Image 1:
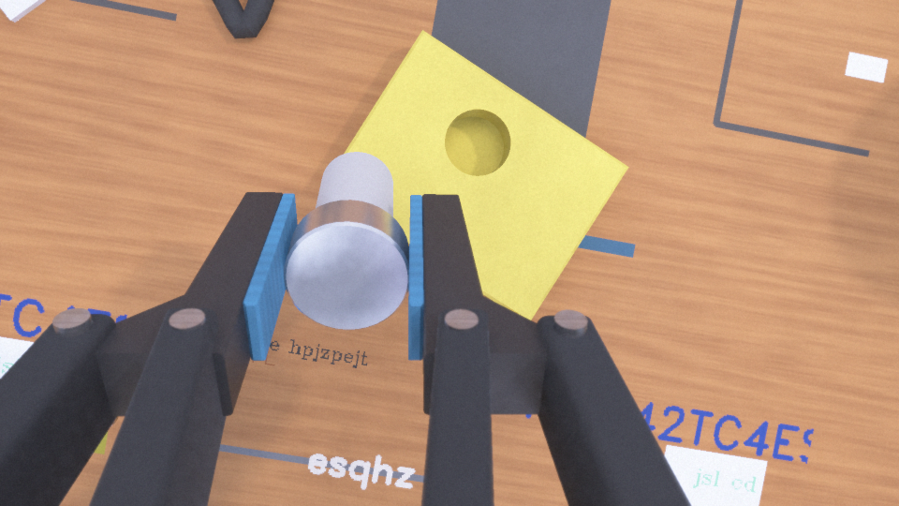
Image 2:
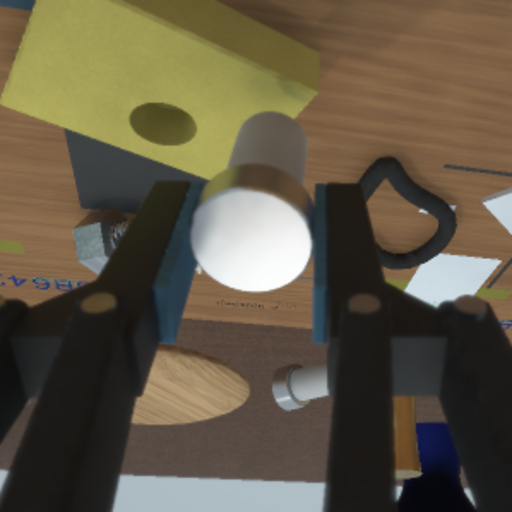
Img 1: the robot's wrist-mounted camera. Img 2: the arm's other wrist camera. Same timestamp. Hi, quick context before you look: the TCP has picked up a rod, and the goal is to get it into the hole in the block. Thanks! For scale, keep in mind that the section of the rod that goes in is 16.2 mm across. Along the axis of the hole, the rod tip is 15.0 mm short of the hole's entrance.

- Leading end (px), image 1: [357, 185]
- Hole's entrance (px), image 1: [477, 142]
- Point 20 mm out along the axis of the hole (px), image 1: [487, 132]
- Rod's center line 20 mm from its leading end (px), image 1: [353, 224]
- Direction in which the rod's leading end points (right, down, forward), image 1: [-0.07, -0.48, 0.87]
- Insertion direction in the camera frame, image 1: [-0.06, -0.05, 1.00]
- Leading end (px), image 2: [272, 144]
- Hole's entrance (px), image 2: [163, 124]
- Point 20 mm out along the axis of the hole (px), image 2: [151, 189]
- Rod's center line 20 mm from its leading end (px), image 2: [263, 185]
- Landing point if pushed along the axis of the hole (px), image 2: [275, 95]
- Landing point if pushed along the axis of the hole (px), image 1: [361, 188]
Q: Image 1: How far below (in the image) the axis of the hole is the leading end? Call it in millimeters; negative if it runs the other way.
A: 11.5
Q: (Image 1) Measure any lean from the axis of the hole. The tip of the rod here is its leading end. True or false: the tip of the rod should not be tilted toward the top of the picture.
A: True
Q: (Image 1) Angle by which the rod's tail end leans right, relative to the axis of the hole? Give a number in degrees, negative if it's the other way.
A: 1
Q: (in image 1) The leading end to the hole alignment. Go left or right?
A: Right
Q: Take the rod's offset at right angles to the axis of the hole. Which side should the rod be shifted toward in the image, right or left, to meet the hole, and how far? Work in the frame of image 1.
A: Right, 29.0 mm
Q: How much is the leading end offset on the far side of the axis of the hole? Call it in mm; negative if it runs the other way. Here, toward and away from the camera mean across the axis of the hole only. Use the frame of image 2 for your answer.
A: -17.3
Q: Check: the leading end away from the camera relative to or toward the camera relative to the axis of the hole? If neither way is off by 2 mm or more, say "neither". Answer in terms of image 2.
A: Toward
